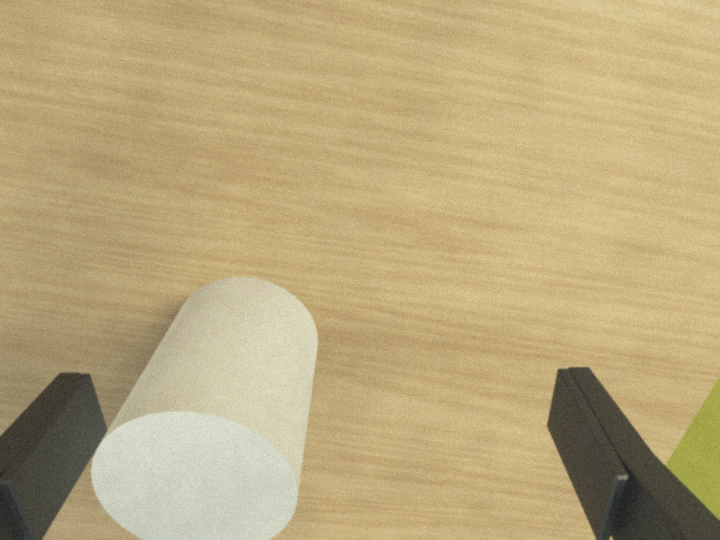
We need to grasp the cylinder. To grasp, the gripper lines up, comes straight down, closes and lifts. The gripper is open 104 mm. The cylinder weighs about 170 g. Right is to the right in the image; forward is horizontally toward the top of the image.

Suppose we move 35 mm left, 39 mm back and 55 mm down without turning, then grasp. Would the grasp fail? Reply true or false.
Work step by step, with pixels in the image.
Open fingertips: (94, 382) and (384, 379)
Their height above the table: 29 mm
Way in: clear.
The fingers overlap it by 45 mm from their tips.
Width at the pads: 56 mm
Once gripped, the pads press on it head-on.
Weight: about 170 g
Center of mass: (226, 400), 2 mm horizontally from the middle of where it's gripped
The pads can hold that.
Answer: false
